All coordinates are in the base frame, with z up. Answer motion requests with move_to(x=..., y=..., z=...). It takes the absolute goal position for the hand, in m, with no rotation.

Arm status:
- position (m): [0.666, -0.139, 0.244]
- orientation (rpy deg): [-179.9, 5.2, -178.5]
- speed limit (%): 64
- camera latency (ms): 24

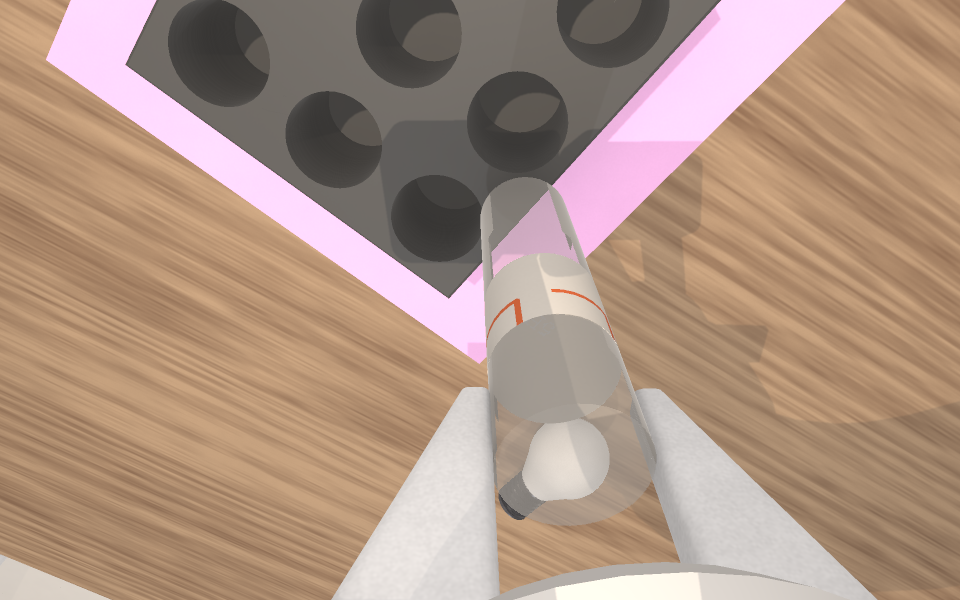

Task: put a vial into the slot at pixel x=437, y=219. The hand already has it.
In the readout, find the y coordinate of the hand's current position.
-0.139
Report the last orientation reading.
[-179.9, 5.2, -178.5]
